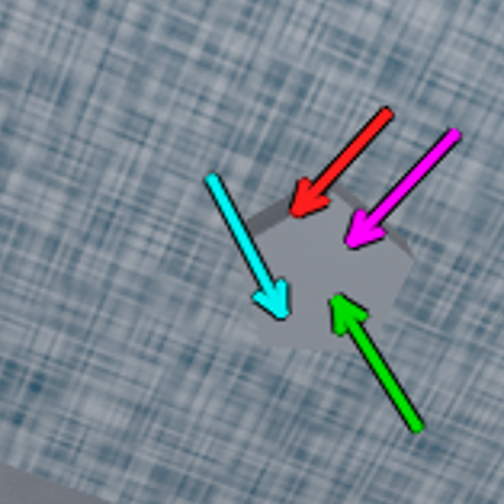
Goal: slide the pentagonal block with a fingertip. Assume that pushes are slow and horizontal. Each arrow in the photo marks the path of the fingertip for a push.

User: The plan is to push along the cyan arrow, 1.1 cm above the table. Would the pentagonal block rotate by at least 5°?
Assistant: Yes.
